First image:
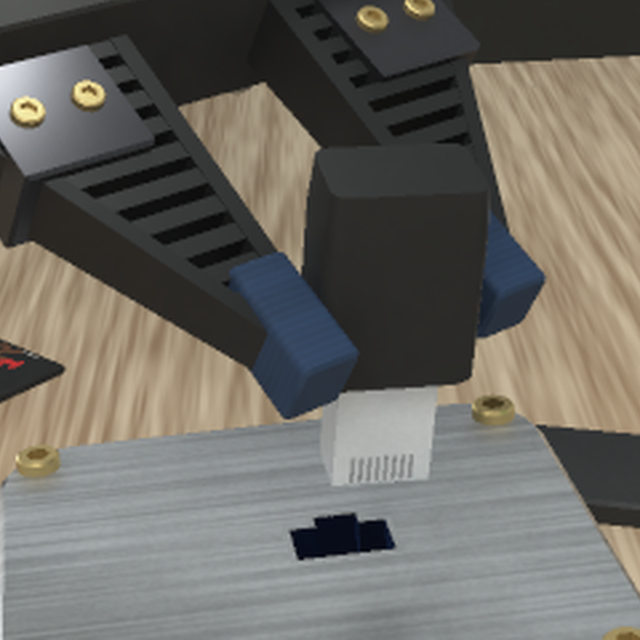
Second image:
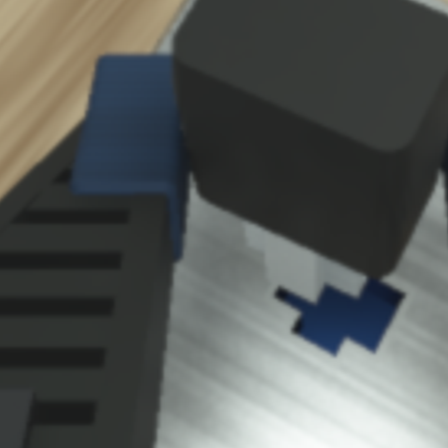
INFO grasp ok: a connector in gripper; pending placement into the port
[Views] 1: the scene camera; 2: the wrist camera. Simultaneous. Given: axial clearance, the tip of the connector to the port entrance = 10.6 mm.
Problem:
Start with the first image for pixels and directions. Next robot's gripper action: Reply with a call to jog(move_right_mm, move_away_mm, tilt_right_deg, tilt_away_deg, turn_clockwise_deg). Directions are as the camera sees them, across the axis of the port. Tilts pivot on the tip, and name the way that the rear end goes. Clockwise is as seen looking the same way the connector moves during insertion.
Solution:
jog(-4.1, 1.7, -6, 9, 3)
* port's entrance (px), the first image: x=342, y=539
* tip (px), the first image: x=373, y=466
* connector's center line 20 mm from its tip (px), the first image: x=386, y=323
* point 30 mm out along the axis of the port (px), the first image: x=330, y=309
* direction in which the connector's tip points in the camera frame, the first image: [-0.05, 0.92, 0.39]
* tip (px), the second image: x=317, y=242
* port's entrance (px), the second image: x=339, y=295
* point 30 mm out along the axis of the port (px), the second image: x=341, y=252
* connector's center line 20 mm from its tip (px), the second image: x=317, y=158
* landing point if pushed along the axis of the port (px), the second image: x=318, y=258
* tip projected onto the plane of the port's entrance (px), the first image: x=376, y=545
